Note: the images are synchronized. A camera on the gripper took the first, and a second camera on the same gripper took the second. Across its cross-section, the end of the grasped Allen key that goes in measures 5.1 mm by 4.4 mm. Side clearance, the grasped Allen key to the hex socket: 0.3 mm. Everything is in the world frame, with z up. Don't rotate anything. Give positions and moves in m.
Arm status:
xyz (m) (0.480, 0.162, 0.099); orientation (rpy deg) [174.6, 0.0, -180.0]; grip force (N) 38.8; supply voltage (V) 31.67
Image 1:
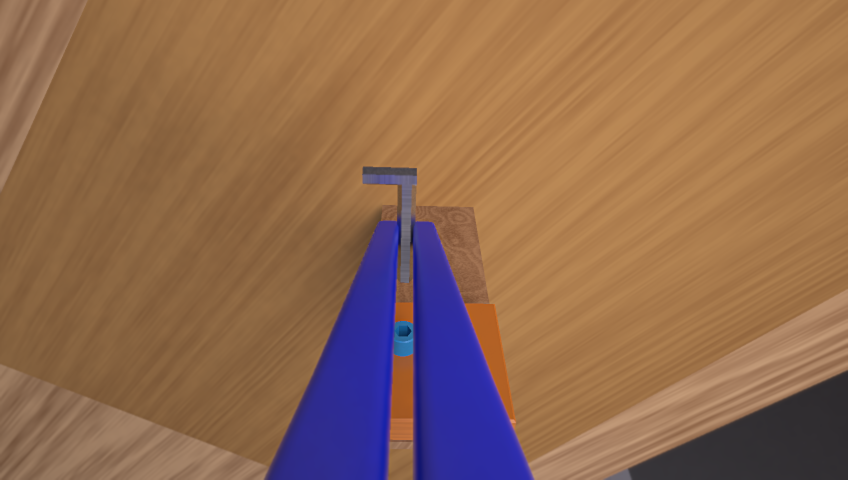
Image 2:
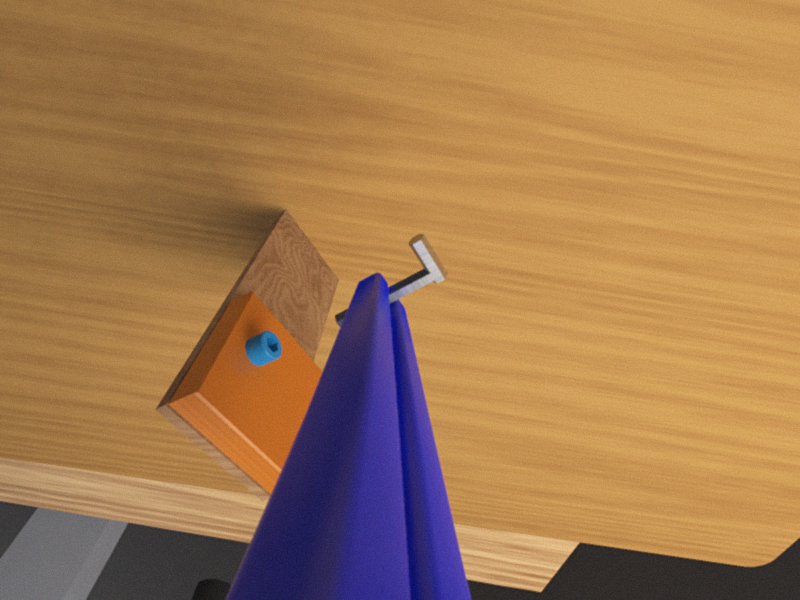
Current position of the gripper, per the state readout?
(0.480, 0.162, 0.099)
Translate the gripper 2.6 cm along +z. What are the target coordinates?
(0.480, 0.162, 0.125)
